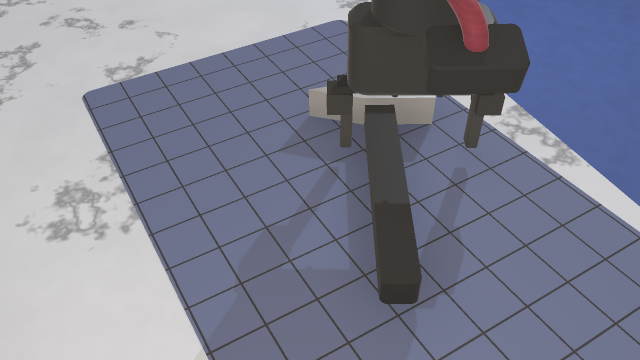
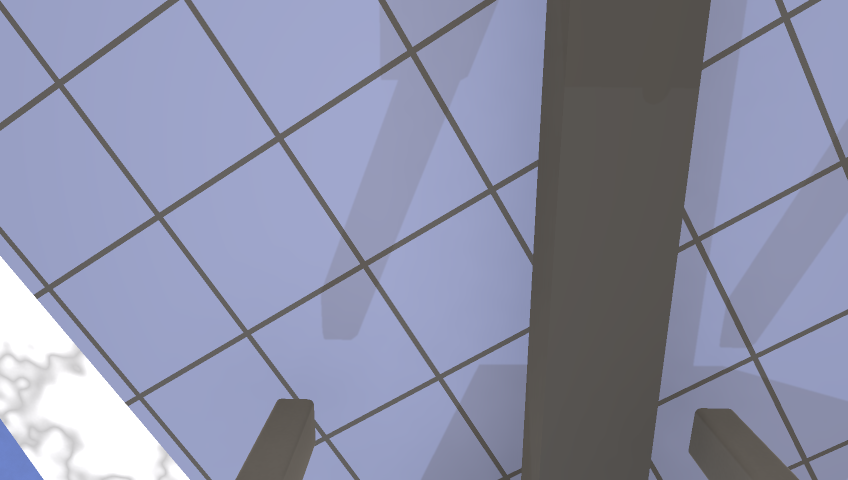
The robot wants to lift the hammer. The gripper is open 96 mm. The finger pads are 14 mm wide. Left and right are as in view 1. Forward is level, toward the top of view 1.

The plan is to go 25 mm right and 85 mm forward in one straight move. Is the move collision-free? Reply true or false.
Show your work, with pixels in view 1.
Path of the gripper's tip: (407, 143) to (423, 87)
Height above the table: 12 mm to 12 mm
After 39 mm, a finger hits the hammer at (360, 97).
Answer: false
